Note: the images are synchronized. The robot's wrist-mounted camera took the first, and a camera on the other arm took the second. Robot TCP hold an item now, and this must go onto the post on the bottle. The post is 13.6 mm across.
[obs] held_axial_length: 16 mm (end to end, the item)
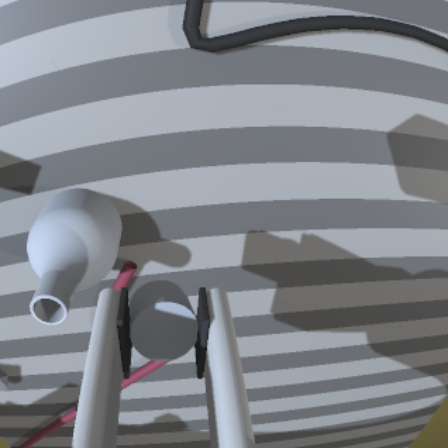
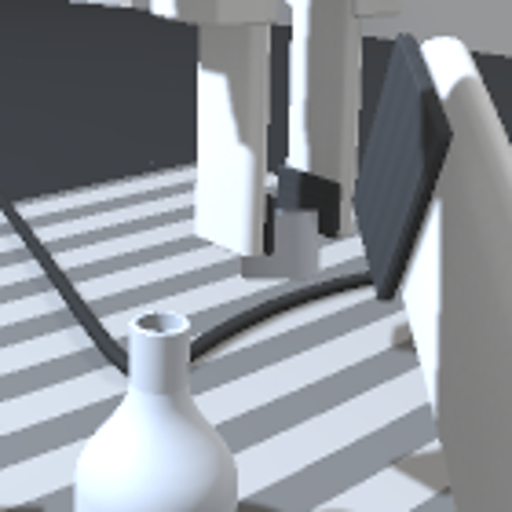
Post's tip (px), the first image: (48, 311)
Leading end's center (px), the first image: (159, 307)
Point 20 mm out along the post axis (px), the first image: (34, 354)
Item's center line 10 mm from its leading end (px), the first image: (162, 323)
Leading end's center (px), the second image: (280, 276)
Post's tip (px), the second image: (160, 322)
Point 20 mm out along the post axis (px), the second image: (161, 238)
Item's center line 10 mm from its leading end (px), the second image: (279, 236)
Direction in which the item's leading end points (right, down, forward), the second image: [0.03, 1.00, 0.01]
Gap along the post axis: 3 mm
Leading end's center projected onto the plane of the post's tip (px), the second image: (279, 286)
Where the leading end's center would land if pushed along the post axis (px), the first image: (159, 302)
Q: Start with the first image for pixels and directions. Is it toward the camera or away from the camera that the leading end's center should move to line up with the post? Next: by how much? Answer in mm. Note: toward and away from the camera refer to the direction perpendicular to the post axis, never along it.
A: Away, 13 mm
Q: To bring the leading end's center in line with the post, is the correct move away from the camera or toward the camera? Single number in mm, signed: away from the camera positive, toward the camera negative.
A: 13
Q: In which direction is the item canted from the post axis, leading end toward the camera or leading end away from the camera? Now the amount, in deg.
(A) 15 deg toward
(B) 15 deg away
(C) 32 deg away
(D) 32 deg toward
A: B
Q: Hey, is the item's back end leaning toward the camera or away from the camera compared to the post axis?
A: Toward
